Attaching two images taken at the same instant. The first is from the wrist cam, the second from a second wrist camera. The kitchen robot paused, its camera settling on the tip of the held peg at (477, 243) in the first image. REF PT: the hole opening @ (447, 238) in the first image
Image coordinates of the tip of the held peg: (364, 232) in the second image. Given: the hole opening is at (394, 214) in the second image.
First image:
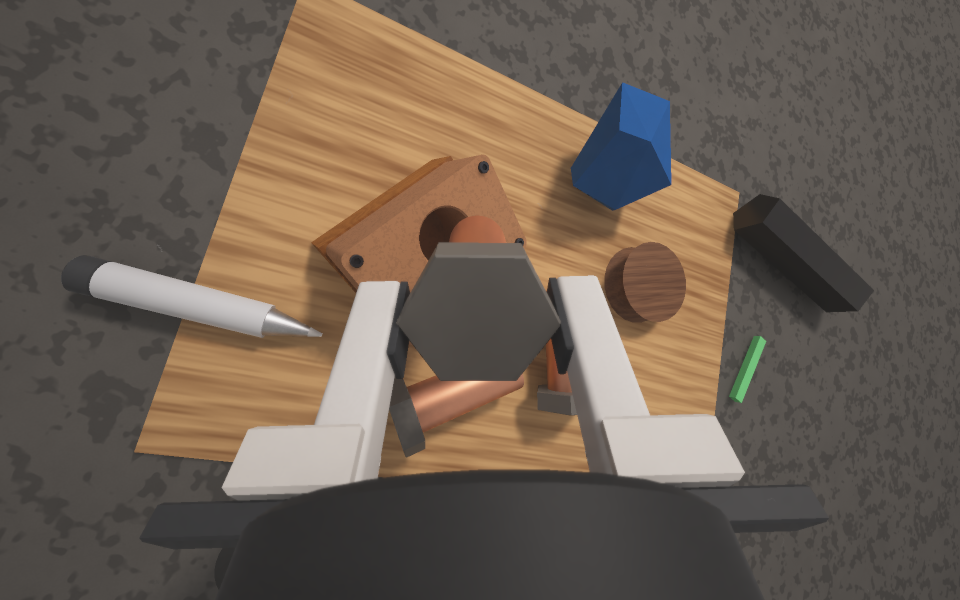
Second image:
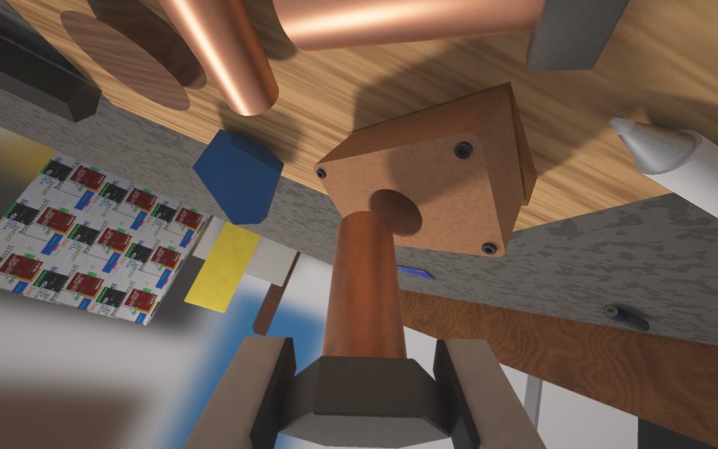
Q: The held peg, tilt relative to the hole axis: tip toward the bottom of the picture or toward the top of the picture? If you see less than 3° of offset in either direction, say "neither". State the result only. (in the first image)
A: Up
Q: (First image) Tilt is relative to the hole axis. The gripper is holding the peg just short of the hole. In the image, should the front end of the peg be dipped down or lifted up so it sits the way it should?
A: down
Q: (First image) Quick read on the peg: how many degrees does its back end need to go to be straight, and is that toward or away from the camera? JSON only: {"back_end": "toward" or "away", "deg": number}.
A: {"back_end": "away", "deg": 29.4}
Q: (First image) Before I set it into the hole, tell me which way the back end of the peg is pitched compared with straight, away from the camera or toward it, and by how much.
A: Toward the camera by 29.4°
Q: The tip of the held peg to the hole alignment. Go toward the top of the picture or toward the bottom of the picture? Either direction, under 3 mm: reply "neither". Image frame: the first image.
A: neither
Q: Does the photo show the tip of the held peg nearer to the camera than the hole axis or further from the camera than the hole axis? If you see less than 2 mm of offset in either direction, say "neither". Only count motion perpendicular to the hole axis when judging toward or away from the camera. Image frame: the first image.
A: Further
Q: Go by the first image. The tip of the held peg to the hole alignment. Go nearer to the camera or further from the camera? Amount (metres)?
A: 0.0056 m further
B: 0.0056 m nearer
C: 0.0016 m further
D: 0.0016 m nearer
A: B
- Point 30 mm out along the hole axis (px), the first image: (481, 244)
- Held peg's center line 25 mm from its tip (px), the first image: (477, 262)
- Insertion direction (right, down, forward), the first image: [-0.54, -0.23, 0.81]
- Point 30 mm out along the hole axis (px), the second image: (360, 258)
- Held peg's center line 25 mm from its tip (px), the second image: (364, 277)
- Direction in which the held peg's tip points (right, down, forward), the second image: [0.02, -0.66, 0.75]
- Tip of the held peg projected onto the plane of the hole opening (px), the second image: (384, 207)
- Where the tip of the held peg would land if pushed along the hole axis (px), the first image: (457, 240)
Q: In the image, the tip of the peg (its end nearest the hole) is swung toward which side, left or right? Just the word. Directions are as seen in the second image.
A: left
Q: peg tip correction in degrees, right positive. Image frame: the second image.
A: 25.9
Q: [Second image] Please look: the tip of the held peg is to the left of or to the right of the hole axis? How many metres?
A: 0.0056 m left
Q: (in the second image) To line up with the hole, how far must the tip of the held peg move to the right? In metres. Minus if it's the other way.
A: +0.0056
